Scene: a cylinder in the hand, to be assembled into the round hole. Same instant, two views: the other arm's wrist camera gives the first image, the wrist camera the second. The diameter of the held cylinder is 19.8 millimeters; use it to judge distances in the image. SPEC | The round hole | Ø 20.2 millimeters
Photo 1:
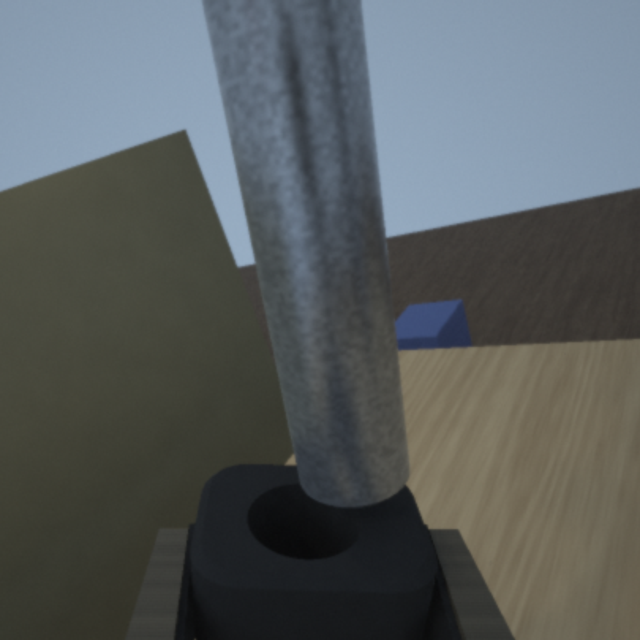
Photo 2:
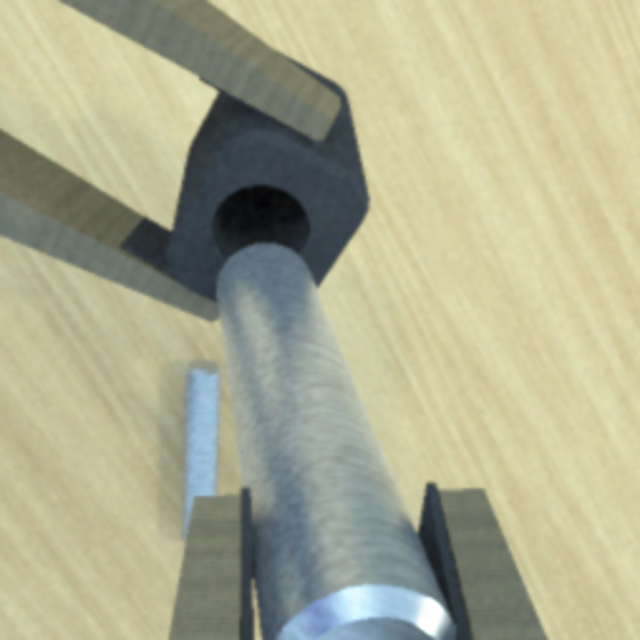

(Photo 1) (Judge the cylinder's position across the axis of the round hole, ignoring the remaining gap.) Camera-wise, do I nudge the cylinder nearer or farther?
nearer
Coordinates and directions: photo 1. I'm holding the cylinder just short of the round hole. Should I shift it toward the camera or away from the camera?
I should shift it toward the camera.
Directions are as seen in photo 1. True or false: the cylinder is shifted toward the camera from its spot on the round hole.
False
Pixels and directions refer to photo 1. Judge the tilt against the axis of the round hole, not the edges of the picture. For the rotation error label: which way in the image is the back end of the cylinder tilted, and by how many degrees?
Left, 12°
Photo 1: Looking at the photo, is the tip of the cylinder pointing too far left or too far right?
It's pointing too far right.
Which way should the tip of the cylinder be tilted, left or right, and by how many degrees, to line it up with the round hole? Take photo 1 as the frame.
Left, 12 degrees
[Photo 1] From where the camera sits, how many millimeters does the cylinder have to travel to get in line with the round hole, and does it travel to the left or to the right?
8 mm, to the left
